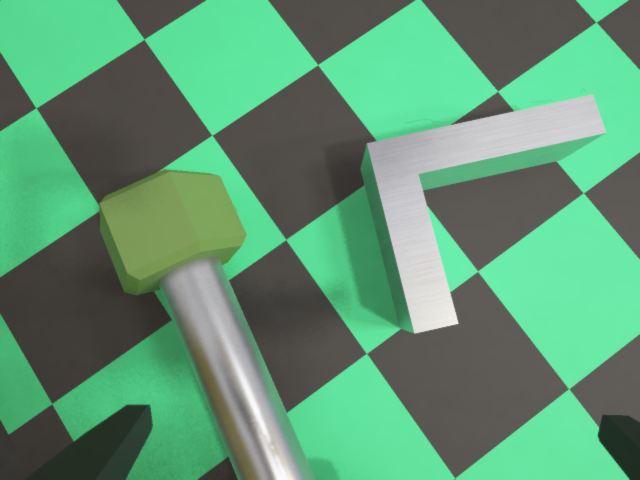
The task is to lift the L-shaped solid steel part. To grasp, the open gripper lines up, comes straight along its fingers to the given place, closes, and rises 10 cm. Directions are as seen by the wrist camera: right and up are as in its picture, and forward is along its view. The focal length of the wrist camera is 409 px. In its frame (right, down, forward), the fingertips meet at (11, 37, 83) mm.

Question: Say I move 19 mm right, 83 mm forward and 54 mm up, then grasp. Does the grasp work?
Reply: Yes

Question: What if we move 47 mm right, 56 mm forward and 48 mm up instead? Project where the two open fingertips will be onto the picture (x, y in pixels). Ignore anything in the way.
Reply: (356, 205) and (624, 209)
